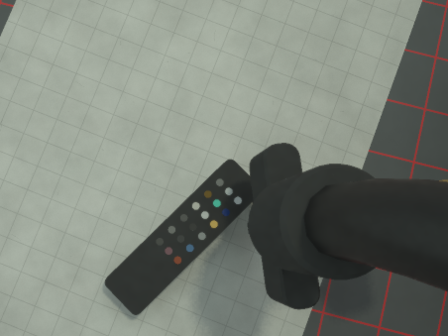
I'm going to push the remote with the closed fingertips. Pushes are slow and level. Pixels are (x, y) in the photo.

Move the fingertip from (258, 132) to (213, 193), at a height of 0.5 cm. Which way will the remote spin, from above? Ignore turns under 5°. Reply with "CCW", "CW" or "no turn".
no turn
